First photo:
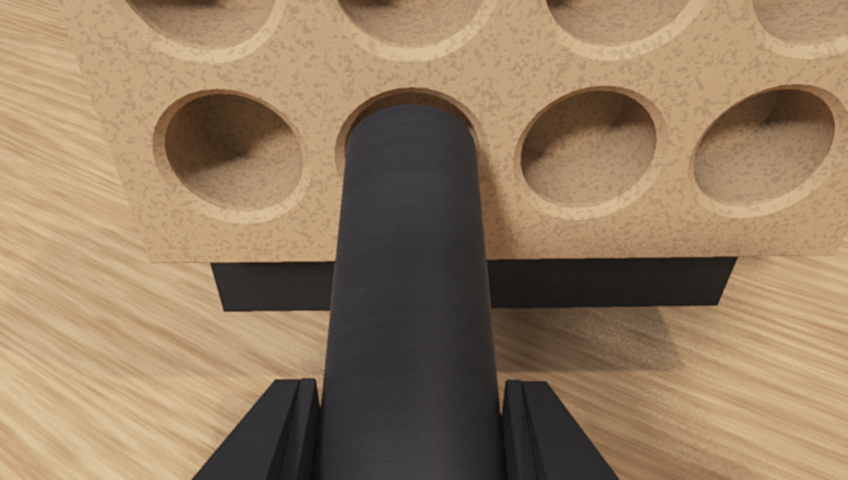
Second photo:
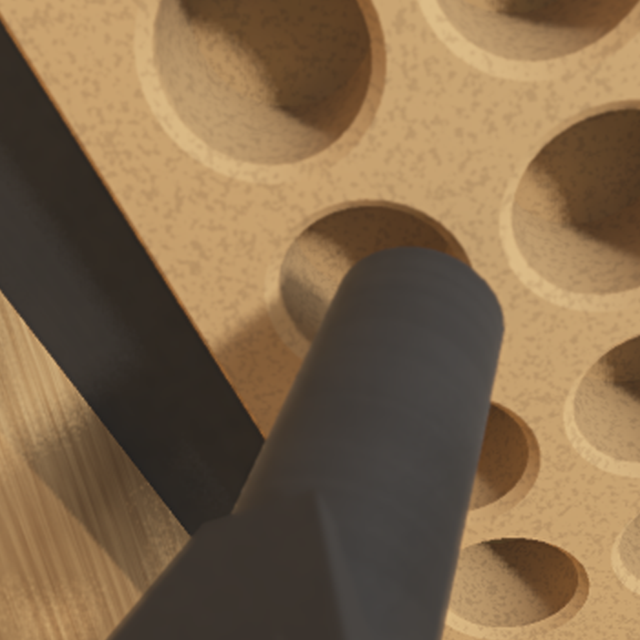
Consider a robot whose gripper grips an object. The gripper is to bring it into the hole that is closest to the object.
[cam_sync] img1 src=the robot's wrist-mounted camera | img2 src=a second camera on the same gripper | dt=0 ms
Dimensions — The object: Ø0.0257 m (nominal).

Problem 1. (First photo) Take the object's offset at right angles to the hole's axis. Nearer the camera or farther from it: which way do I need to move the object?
Farther from it.

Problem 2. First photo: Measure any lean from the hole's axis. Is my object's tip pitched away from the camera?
No.

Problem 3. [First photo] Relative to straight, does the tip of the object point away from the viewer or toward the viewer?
toward

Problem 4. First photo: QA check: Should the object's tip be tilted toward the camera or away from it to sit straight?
The tip should be tilted 13° away from the camera.
